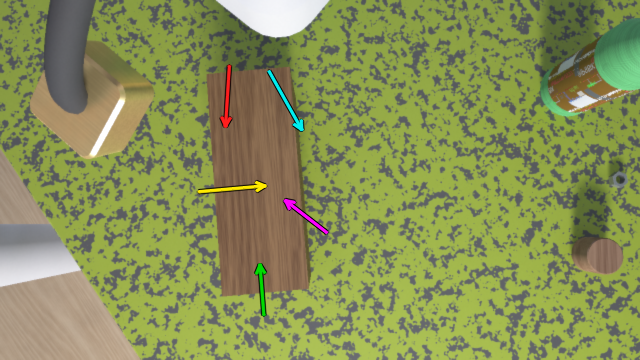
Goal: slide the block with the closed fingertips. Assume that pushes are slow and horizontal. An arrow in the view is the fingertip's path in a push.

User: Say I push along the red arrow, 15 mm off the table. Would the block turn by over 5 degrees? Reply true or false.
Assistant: true

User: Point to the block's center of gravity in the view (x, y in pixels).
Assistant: (263, 184)
